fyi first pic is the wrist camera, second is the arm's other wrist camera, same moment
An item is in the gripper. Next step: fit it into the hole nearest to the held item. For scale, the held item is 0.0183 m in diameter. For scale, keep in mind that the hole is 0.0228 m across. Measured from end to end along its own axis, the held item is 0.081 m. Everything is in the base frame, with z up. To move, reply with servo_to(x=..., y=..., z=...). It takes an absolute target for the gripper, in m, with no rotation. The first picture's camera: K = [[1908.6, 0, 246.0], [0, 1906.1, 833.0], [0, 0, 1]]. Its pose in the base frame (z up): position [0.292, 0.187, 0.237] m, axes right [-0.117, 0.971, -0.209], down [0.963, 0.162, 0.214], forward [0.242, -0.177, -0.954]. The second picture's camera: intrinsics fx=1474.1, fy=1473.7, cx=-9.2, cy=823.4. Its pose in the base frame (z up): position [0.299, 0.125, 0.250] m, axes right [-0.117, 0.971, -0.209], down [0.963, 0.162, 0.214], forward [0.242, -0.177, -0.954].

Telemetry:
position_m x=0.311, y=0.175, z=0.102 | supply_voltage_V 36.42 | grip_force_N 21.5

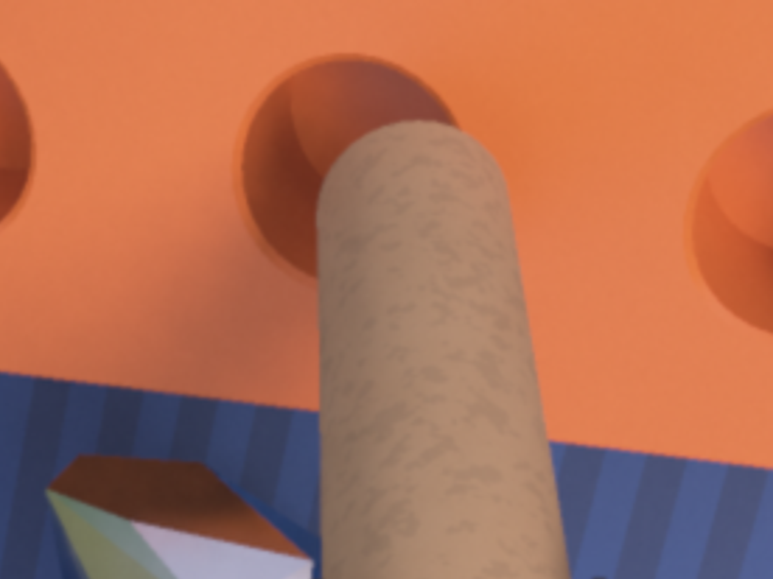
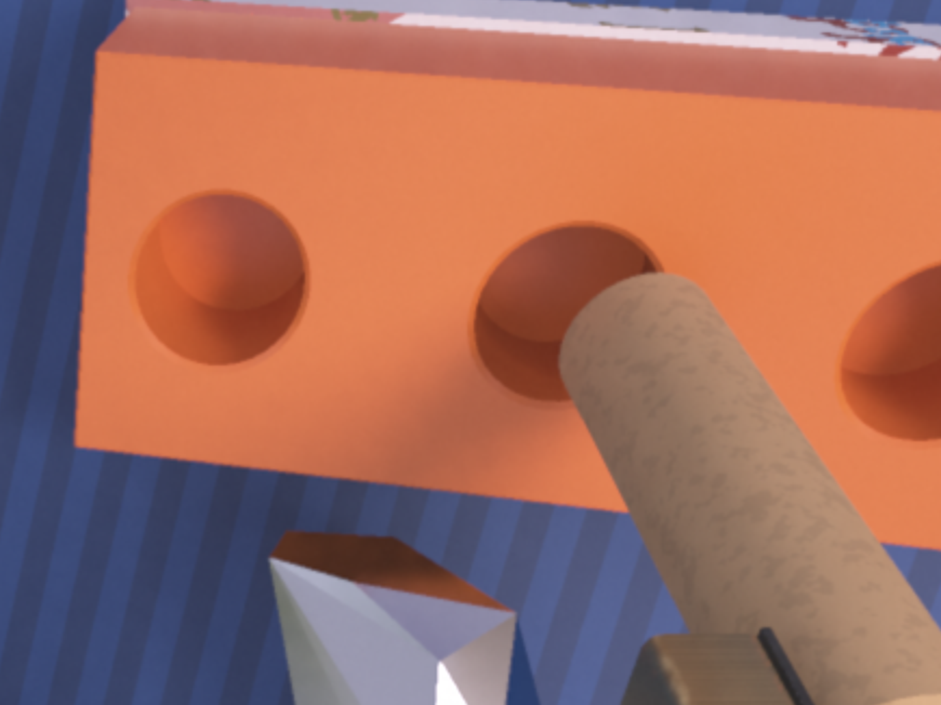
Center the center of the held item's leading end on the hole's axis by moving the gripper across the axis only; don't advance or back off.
servo_to(x=0.312, y=0.168, z=0.102)
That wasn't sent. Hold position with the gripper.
servo_to(x=0.311, y=0.175, z=0.102)
